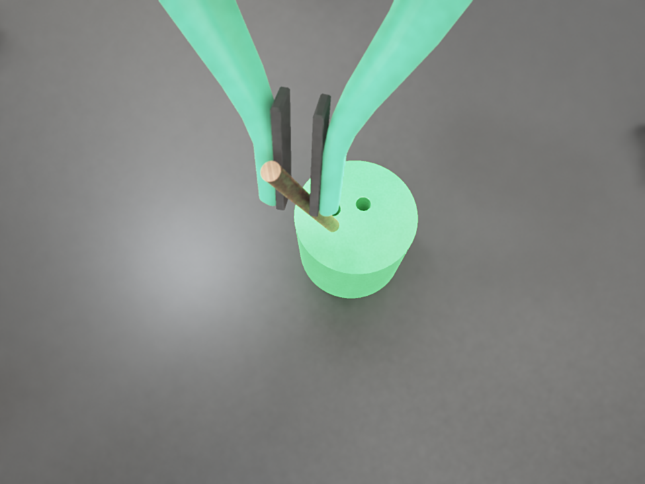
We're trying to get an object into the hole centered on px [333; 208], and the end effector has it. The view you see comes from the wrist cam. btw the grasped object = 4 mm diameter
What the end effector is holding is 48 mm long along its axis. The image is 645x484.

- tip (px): (332, 225)
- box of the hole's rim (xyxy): [325, 201, 340, 215]
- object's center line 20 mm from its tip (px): (313, 208)
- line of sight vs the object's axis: 19 deg
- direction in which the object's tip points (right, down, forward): [0.26, 0.16, 0.95]
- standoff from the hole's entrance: 12.9 mm
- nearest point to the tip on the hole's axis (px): (333, 191)
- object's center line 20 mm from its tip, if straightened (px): (334, 195)
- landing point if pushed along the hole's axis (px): (332, 240)

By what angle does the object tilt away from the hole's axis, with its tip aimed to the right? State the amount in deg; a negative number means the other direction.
+15

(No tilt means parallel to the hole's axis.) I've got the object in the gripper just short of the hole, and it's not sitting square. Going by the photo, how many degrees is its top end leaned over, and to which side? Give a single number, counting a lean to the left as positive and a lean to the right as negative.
15°

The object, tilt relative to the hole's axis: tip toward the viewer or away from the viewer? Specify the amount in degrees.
away, 10 deg

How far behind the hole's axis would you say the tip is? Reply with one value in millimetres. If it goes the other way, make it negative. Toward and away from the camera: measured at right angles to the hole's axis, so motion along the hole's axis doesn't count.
-11.4

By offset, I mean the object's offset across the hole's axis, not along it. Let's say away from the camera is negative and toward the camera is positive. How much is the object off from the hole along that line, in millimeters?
+11.4 mm
